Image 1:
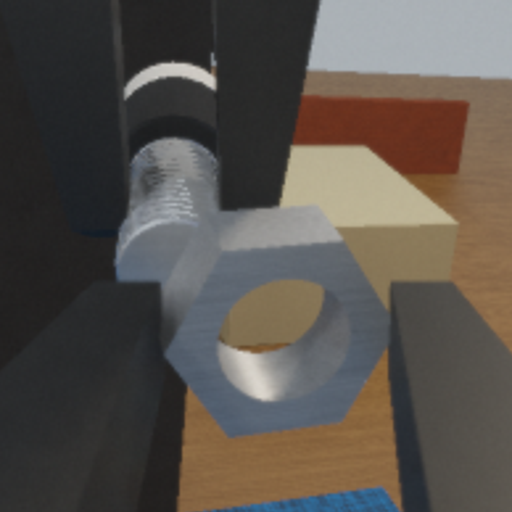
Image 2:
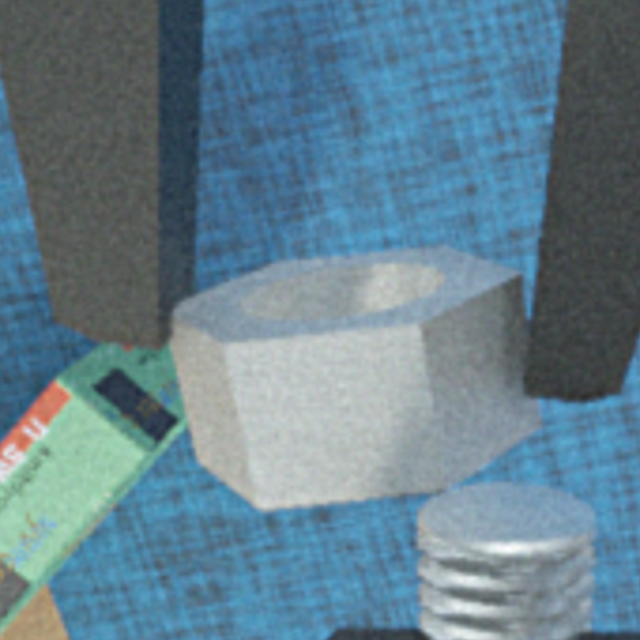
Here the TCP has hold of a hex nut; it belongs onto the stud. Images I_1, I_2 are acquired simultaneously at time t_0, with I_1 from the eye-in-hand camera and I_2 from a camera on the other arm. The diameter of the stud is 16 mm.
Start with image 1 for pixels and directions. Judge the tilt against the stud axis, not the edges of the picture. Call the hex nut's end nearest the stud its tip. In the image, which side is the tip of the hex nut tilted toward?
Left
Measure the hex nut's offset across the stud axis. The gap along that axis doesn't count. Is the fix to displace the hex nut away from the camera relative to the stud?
No
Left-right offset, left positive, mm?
-11.6 mm
